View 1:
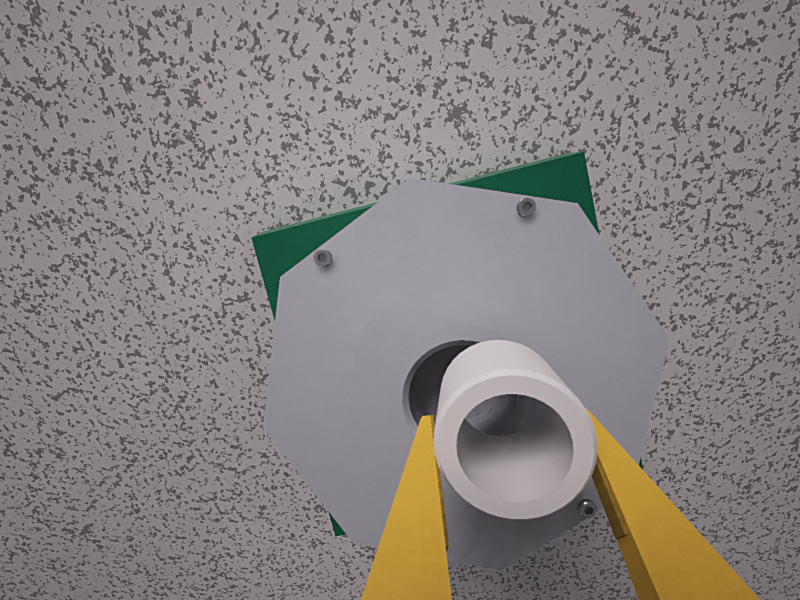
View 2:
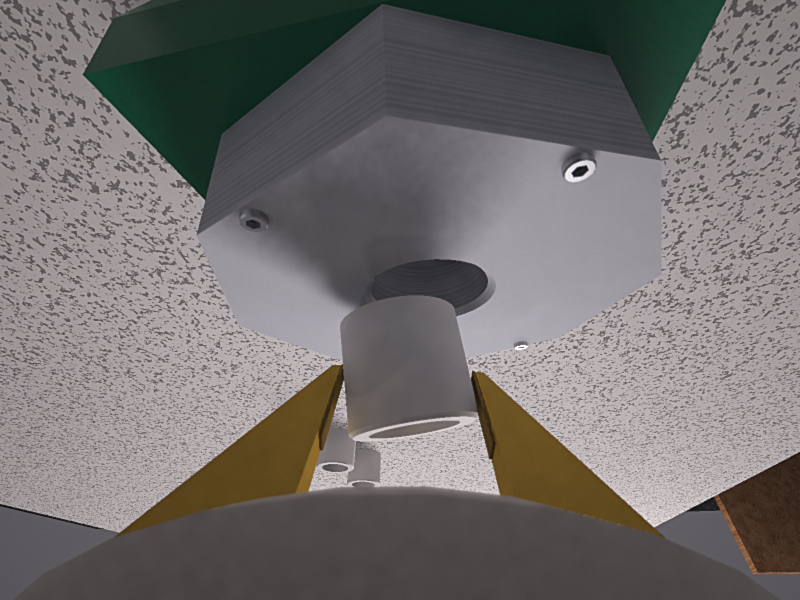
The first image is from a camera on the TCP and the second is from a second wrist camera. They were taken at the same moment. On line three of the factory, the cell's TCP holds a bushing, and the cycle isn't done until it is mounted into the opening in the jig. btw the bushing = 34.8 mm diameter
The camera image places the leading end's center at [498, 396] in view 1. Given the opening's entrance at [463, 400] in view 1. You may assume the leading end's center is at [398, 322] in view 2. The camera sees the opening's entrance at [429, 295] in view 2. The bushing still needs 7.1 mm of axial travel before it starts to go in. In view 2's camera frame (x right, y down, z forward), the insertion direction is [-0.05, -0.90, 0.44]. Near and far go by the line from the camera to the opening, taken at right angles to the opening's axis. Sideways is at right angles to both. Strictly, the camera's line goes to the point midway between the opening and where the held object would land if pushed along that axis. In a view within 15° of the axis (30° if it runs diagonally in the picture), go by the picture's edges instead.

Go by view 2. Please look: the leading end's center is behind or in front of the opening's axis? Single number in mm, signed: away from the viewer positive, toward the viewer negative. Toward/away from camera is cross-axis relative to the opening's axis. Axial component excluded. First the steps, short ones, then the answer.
View 2: leading end at [398, 322], opening at [429, 295]
View 1: leading end at [498, 396], opening at [463, 400]
Let g be the gap along the axis, d the offset away from view 2's camera, and s the offset to the right in view 2
s ≈ -10.0 mm
In view 2 it looks 7.4 mm out along the axis: 0.89 g + 0.46 d + 0.02 s = 7.4
In view 1 it looks 1.8 mm out along the axis: 0.38 g - 0.91 d - 0.17 s = 1.8
Solving: g = 7.1 mm, d = 2.8 mm
So: 2.8
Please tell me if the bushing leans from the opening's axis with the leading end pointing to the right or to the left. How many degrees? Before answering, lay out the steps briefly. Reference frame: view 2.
Leading end at [398, 322]
30 mm back along its center line: [414, 425]
If it were straight, that would be at [402, 426]
The difference has a component of 11.6 px to the right
At about 3.76 px/mm, that's 11.6 / 3.76 = 3.1 mm
Its back end leans asin(3.1 / 30) = 6° that way, so its leading end points to the left
So: 6 deg left
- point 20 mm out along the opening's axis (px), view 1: [471, 428]
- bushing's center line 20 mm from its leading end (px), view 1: [506, 426]
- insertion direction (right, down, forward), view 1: [0.05, -0.11, 0.99]
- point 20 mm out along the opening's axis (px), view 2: [435, 358]
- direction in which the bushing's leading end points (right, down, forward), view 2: [-0.15, -0.89, 0.43]
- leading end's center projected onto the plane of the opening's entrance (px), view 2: [397, 301]
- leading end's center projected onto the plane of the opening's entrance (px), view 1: [493, 388]
